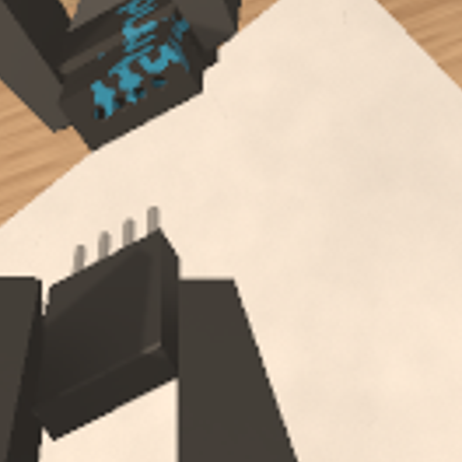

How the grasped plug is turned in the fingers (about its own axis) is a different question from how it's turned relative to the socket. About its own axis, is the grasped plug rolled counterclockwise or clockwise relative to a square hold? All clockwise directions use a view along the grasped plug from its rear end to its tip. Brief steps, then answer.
Across its tip, its midline runs from (76, 251) to (157, 208)
Square in the fingers, that would run from (69, 230) to (163, 229)
So it's rolled about 30° counterclockwise
Answer: counterclockwise

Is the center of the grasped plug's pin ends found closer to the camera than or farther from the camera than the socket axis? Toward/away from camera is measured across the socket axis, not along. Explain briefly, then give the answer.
Tip at (116, 229), socket at (129, 98)
Gap along the axis ≈ 28.3 mm
Pushed straight in, it lands at (138, 111)
Its miss has a component of 10.6 px farther from the camera
Scale that way ≈ 5.91 px/mm
Offset = 10.6 / 5.91 = 1.8 mm
Answer: farther

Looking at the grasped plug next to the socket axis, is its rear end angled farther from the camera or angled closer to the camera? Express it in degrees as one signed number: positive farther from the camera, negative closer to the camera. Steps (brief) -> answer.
If it were straight, the grasped plug would be seen about 37° from end-on
It's seen about 33° from end-on
Its rear end leans 37 - 33 = 4° closer to the camera, so its tip points farther from the camera
Answer: -4

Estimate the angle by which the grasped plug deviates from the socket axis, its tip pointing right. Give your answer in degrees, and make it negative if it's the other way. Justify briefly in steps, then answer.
Tip at (116, 229)
20 mm back along its center line: (110, 341)
If it were straight, that would be at (95, 349)
The difference has a component of 12.9 px right
At about 9.44 px/mm, that's 12.9 / 9.44 = 1.4 mm
Its rear end leans asin(1.4 / 20) = 4° that way, so its tip points left
Answer: -4

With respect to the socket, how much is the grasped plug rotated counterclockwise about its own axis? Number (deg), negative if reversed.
-3
